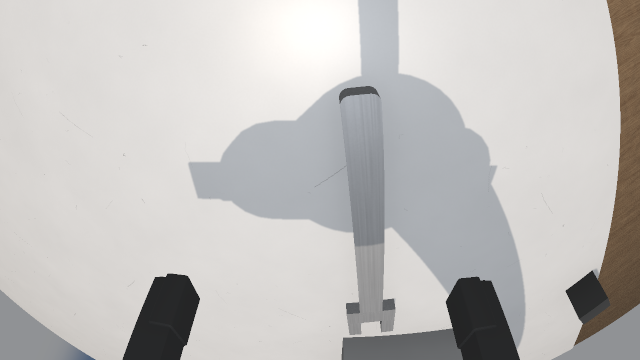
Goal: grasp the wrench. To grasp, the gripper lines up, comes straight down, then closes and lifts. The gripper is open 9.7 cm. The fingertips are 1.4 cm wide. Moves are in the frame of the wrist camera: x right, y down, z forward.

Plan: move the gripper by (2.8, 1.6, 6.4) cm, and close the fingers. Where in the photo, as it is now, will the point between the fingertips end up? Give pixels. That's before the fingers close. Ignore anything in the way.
(370, 278)

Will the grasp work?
No.

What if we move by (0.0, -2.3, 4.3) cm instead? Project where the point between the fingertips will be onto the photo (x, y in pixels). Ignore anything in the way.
(322, 218)

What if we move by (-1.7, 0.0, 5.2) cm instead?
(289, 258)

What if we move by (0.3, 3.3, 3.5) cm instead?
(327, 329)

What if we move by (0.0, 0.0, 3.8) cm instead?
(322, 266)

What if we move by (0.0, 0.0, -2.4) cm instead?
(323, 326)

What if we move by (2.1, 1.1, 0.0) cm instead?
(379, 320)

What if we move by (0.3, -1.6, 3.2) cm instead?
(329, 236)
